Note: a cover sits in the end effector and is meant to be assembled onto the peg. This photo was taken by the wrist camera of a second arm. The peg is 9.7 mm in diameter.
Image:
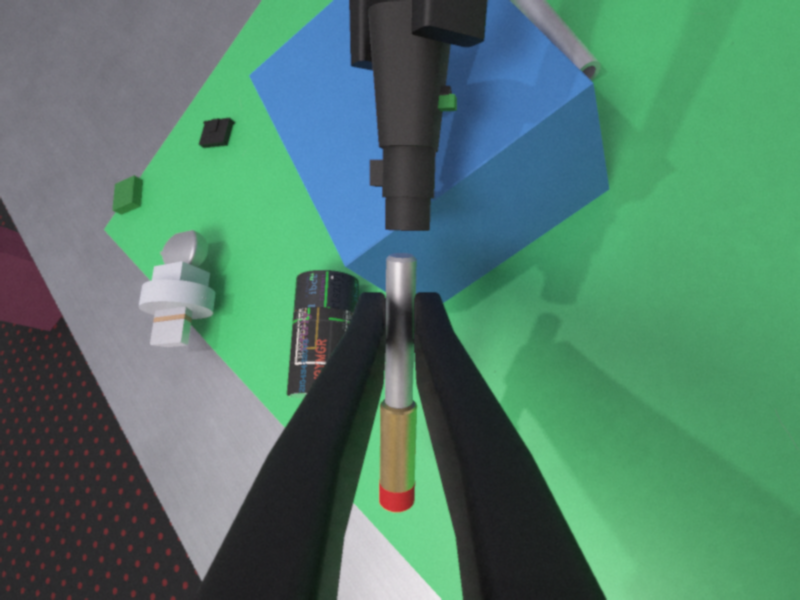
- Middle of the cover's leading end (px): (407, 230)
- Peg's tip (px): (401, 255)
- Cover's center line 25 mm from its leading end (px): (409, 148)
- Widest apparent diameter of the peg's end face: 23 px
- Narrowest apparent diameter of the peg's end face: 5 px
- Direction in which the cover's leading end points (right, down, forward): [-0.02, 0.99, 0.16]
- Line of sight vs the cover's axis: 89 degrees
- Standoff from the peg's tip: 8 mm
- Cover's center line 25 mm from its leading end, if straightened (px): (409, 147)
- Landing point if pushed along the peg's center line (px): (406, 254)
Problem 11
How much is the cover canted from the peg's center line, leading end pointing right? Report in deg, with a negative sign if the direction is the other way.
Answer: 0
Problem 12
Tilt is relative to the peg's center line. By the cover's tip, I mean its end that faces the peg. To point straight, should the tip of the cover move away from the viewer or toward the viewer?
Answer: away
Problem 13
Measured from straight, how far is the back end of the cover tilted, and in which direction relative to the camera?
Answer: 9°, away from the camera
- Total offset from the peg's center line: 3 mm
